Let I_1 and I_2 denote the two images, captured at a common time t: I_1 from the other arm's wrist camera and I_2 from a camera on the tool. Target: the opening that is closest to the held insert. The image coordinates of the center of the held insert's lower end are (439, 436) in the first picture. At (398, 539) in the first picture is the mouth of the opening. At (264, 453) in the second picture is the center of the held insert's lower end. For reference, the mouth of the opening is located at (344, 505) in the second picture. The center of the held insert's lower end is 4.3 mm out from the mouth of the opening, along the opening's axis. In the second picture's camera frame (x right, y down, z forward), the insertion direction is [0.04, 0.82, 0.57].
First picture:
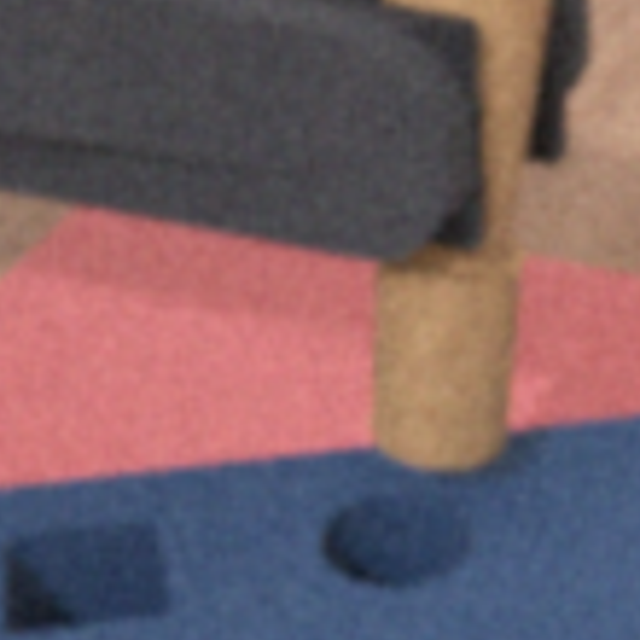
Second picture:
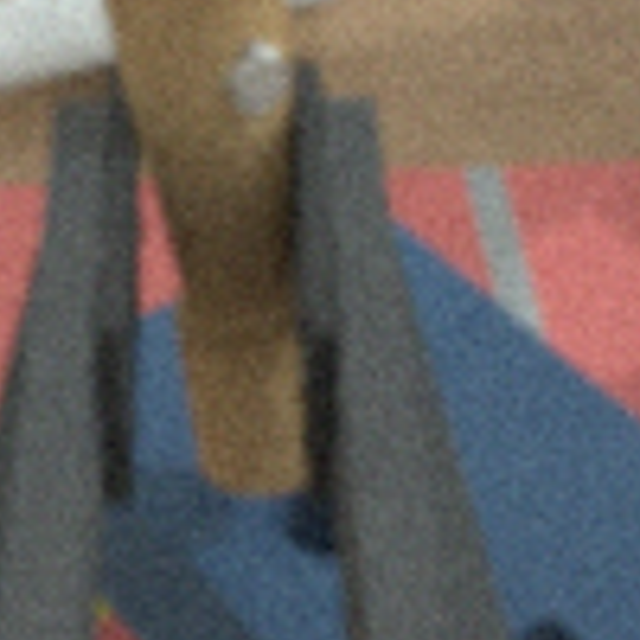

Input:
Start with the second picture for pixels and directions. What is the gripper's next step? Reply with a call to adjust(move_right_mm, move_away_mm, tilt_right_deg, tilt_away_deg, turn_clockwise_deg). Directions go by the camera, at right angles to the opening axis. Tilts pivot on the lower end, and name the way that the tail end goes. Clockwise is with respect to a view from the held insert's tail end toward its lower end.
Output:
adjust(5.1, -0.2, 7, -3, 0)
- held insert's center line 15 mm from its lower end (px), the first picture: (454, 198)
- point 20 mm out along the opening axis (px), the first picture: (374, 236)
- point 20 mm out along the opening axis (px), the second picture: (352, 267)
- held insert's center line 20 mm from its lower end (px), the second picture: (224, 195)
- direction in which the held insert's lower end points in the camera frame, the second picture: [0.15, 0.84, 0.51]
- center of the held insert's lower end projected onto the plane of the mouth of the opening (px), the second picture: (263, 500)
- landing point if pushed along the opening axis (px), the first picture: (442, 495)
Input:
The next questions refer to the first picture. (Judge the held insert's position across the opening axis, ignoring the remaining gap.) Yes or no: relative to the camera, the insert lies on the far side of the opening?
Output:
Yes
